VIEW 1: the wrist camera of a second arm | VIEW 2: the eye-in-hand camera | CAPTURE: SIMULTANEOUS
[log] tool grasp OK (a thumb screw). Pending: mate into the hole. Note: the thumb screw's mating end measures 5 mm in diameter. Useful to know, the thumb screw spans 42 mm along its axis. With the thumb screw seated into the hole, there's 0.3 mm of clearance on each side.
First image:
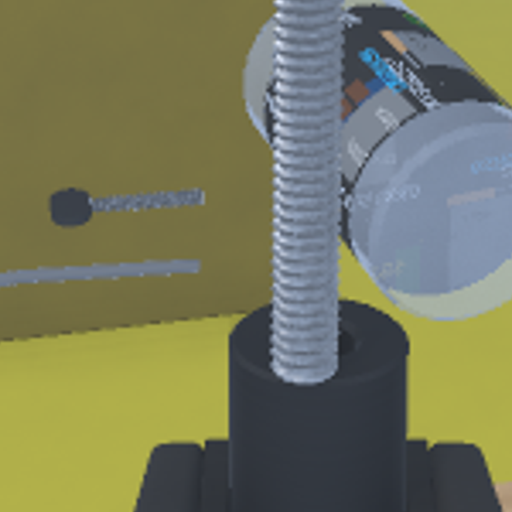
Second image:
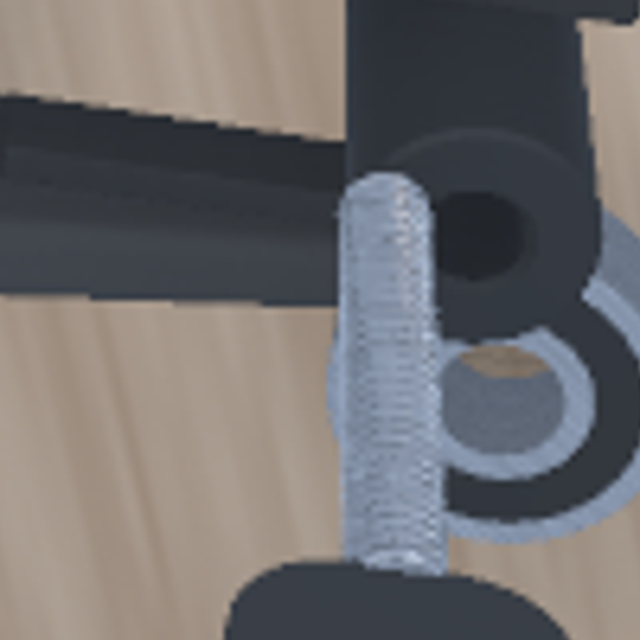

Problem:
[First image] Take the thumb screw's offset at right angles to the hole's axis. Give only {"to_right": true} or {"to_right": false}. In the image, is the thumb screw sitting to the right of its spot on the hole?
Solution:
{"to_right": false}
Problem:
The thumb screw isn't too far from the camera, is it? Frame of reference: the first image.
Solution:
No, it isn't.
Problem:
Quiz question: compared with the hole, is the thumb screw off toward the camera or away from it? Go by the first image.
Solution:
Toward it
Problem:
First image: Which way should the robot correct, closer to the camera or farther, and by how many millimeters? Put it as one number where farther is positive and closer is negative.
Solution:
+5.2 mm
